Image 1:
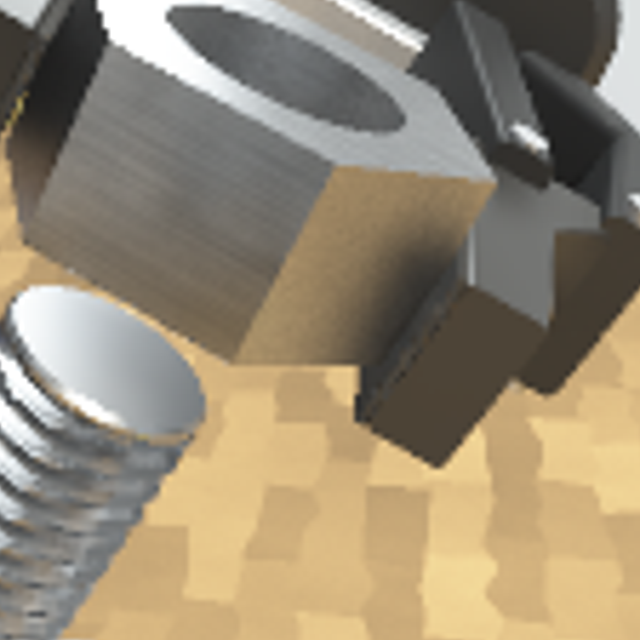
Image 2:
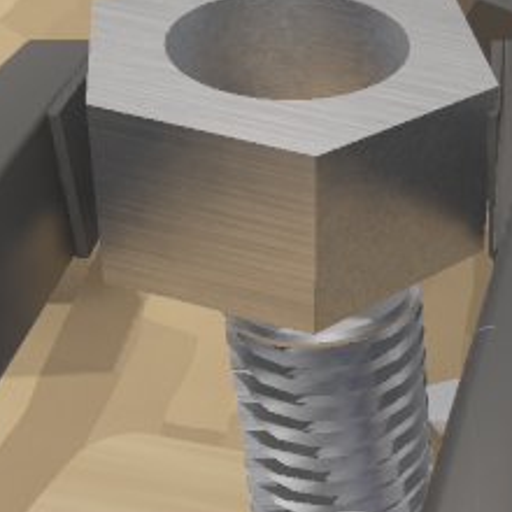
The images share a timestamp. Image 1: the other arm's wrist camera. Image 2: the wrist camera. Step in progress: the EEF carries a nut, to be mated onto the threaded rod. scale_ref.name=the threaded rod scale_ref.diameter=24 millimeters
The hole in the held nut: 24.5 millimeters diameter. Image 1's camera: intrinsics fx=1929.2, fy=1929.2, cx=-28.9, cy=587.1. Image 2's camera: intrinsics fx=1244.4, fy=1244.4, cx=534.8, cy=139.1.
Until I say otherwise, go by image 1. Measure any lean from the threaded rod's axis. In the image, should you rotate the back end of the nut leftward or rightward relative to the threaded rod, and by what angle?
Rightward, 5.9°
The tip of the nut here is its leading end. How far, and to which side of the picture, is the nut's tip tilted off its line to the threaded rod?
5.9° to the right
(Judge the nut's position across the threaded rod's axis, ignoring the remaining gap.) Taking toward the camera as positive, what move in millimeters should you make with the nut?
3.9 mm
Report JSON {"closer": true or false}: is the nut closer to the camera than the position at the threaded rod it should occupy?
{"closer": false}
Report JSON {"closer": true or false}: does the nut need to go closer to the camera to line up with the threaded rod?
{"closer": true}
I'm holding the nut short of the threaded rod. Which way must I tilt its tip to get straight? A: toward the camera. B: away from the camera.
B
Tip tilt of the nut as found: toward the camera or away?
As found, the tip is tilted 2.3° toward the camera.
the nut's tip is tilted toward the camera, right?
yes
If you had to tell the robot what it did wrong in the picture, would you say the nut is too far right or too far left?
I'd say it's too far right.
